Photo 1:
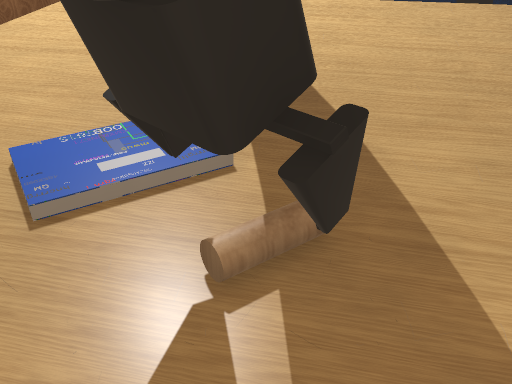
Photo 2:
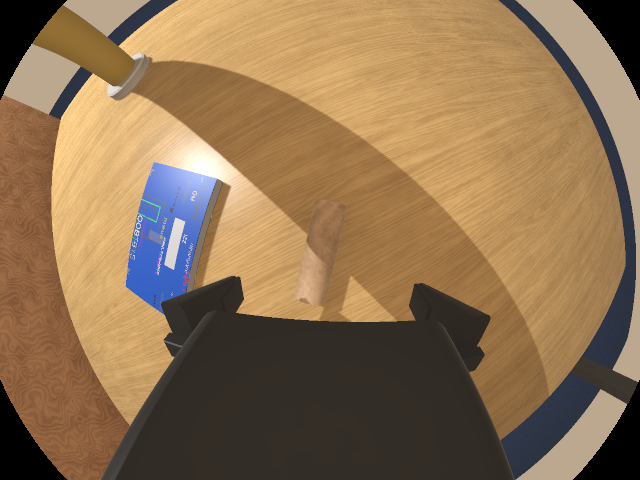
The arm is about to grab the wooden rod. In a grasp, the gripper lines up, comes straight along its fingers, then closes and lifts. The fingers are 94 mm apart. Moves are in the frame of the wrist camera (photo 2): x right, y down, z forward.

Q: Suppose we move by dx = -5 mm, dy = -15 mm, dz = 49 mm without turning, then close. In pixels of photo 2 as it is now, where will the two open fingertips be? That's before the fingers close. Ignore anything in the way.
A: [257, 255] and [380, 259]

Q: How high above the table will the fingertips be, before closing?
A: 11 mm

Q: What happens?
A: It's held firmly, and lifts cleanly.

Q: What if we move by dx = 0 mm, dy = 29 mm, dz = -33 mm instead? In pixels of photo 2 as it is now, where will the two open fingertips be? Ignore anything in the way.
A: [224, 362] and [430, 370]

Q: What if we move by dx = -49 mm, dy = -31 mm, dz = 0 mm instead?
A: [172, 233] and [322, 237]
